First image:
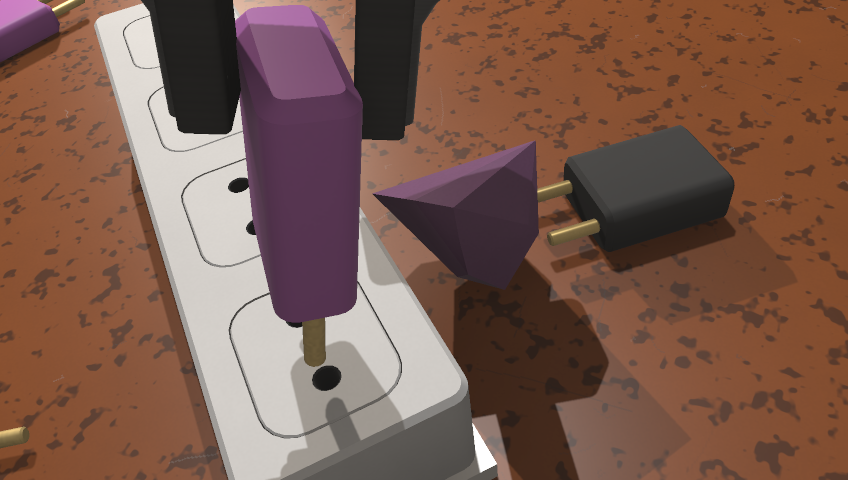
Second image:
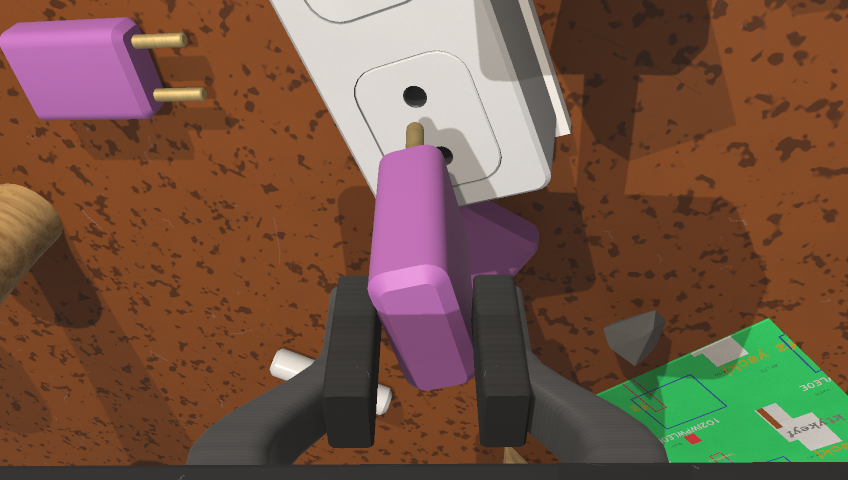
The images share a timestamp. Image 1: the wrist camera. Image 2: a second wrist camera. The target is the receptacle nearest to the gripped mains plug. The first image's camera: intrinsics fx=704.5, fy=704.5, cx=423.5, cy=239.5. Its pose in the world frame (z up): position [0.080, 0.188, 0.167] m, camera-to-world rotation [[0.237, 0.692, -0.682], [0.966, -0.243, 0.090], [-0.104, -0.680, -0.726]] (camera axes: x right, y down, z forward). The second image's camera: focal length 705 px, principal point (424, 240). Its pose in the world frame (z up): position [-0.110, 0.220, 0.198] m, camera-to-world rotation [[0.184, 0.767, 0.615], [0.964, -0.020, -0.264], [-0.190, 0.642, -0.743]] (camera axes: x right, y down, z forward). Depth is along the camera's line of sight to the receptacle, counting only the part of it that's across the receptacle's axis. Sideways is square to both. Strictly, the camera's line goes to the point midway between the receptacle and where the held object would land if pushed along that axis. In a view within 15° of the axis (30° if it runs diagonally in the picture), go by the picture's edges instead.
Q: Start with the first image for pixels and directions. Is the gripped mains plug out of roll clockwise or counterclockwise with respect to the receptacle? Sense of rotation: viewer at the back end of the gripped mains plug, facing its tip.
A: clockwise

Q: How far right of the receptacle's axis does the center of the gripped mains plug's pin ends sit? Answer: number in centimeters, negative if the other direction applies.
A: 0.03

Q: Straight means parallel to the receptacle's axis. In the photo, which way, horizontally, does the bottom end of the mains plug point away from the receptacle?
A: Left

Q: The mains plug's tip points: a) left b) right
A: a

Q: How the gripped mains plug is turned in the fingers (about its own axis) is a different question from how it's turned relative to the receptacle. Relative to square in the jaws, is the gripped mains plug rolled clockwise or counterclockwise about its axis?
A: counterclockwise

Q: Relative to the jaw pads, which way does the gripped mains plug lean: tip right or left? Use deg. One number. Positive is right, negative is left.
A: 0

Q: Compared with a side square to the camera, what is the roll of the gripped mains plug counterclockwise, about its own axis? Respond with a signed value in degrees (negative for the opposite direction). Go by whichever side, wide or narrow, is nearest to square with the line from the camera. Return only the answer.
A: 10

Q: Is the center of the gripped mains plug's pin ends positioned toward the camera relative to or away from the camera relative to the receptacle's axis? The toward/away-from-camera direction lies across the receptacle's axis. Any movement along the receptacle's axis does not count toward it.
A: toward

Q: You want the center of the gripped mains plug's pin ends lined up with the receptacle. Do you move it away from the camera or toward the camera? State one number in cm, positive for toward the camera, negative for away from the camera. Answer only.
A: -0.29
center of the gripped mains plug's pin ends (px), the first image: (305, 323)
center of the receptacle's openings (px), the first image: (312, 346)
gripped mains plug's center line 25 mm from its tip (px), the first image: (301, 237)
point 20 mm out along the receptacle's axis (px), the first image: (290, 290)
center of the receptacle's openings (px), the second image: (428, 127)
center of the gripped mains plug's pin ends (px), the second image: (425, 160)
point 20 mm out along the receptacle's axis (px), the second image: (413, 169)
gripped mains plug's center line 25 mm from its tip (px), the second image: (425, 217)
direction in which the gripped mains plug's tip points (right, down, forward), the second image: [0.00, -0.62, 0.79]
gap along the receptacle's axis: 1.17 cm
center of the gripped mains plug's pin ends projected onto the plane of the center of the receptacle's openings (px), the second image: (433, 136)
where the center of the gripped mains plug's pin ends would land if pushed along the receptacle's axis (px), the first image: (317, 355)

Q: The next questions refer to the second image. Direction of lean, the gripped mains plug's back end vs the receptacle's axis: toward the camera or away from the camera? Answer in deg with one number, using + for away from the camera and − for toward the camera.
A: -6

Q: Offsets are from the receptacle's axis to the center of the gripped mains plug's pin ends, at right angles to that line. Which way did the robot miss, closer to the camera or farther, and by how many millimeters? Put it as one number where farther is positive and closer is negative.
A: +2.1 mm

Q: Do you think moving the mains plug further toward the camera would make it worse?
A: No

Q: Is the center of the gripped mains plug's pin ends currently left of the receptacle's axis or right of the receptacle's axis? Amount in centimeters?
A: 0.19 cm right
